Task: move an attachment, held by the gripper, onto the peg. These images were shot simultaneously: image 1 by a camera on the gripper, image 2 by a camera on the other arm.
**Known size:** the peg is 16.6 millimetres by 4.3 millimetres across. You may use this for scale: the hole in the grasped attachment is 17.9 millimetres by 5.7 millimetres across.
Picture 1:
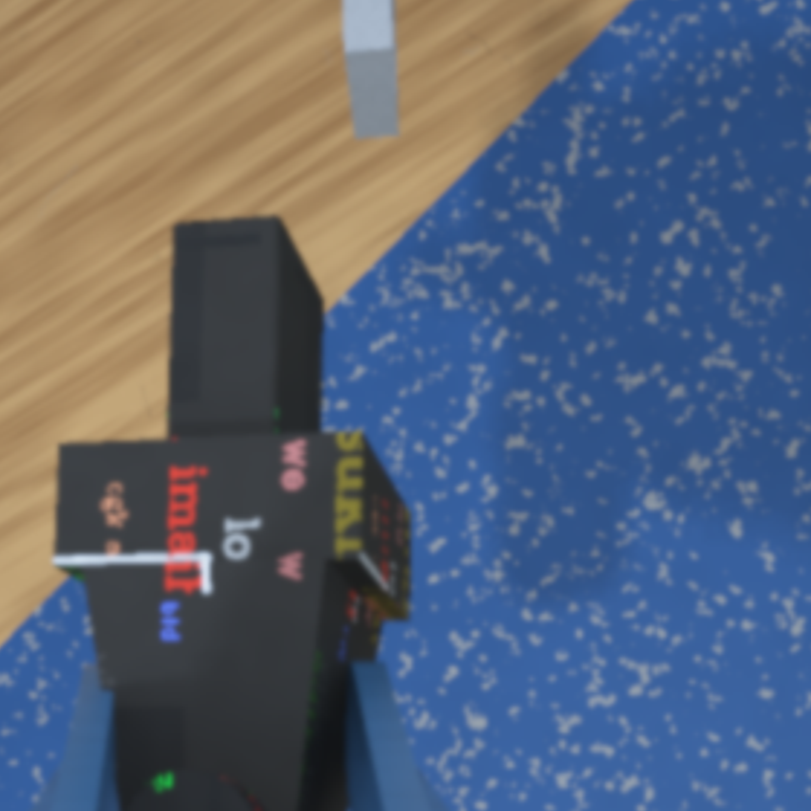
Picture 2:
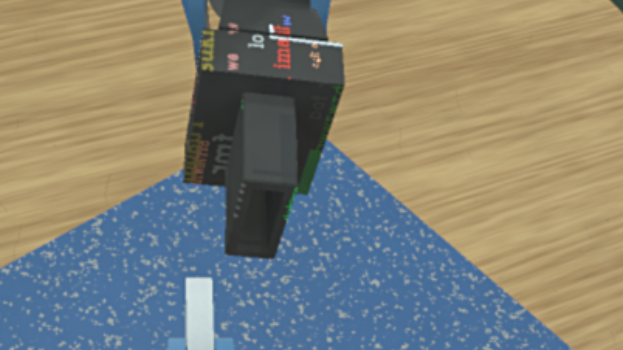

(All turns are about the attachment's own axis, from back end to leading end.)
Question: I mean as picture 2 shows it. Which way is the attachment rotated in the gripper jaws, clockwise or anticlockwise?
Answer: clockwise
